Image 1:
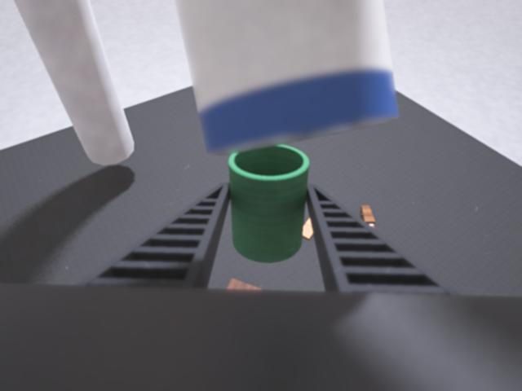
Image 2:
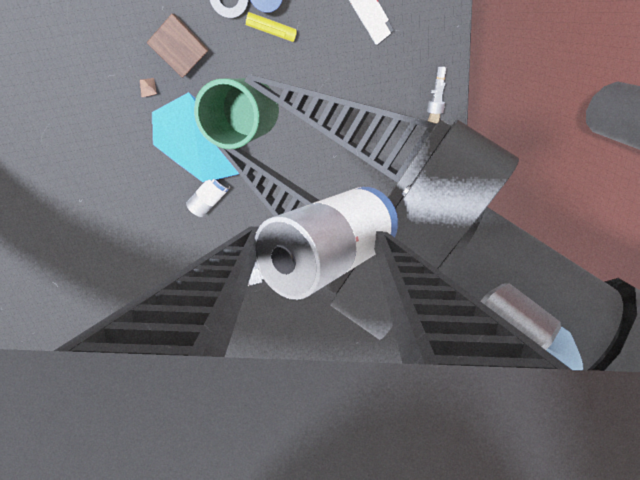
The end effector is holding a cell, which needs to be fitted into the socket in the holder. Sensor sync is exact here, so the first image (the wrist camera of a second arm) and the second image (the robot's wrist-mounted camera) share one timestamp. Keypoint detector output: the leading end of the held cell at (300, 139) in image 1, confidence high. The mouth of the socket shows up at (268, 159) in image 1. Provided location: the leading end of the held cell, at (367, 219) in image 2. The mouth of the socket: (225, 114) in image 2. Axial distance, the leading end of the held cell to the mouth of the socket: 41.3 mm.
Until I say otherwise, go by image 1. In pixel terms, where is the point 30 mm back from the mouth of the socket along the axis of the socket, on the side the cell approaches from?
(270, 82)
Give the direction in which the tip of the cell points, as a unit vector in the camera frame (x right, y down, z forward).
[0.19, 0.97, 0.12]
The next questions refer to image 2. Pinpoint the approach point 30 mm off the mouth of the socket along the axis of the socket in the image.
(199, 121)
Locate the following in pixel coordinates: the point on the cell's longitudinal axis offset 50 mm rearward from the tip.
(284, 259)
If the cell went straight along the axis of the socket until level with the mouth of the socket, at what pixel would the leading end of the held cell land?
(371, 192)
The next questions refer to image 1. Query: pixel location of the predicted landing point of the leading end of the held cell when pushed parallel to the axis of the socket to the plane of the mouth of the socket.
(286, 328)
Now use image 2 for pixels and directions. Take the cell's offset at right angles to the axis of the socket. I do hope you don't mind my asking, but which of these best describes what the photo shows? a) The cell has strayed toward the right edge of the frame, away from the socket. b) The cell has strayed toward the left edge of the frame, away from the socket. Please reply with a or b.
a
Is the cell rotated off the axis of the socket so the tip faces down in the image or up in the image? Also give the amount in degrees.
Down, 1°
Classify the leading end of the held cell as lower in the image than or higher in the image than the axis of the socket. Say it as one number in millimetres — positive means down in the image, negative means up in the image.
34.9
